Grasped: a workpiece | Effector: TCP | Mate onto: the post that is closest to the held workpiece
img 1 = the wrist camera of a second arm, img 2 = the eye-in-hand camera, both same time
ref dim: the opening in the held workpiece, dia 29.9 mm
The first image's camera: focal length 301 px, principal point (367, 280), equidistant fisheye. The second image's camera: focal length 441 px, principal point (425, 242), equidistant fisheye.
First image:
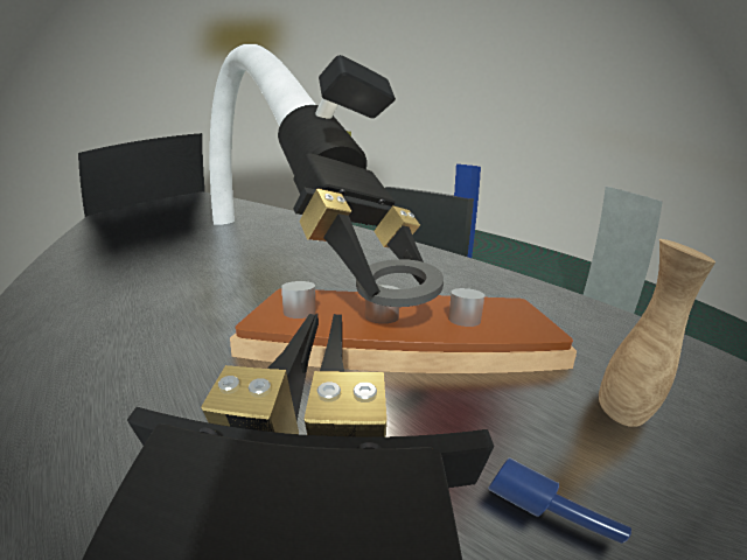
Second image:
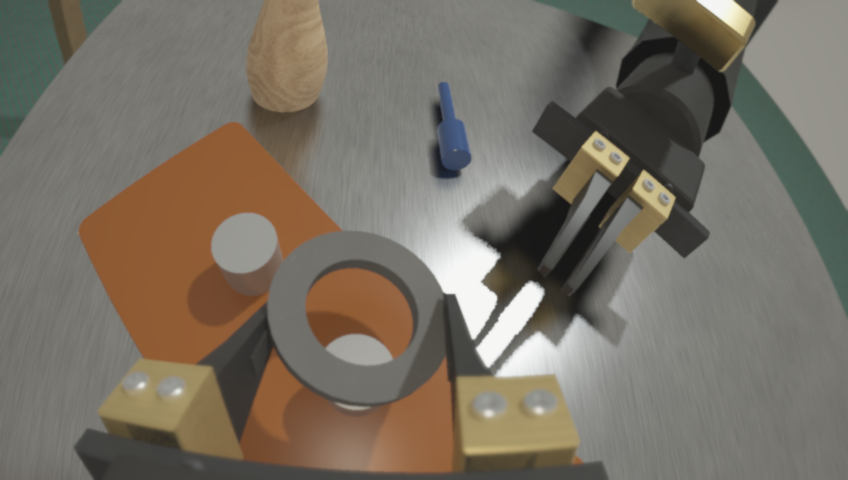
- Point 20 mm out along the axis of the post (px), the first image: (384, 256)
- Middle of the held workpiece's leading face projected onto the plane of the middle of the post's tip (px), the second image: (358, 324)
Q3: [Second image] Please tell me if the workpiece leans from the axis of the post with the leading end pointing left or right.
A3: Left
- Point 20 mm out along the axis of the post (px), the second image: (357, 352)
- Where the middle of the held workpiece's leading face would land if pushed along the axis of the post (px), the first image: (399, 295)
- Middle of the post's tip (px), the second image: (356, 371)
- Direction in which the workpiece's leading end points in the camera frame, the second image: [-0.34, 0.54, 0.77]
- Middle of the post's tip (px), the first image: (383, 289)
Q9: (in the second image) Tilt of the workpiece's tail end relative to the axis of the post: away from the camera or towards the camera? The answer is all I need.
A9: Away
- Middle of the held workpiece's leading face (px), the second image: (359, 317)
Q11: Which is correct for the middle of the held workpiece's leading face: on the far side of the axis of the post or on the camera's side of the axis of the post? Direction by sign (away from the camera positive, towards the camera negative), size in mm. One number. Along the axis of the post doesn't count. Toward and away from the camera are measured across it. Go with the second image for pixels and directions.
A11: 13.3
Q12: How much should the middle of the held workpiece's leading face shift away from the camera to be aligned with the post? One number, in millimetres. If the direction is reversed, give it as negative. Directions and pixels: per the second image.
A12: -13.3
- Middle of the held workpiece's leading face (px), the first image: (399, 284)
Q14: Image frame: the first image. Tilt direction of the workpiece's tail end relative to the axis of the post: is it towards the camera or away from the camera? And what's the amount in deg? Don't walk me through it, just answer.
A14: 11.9 deg towards
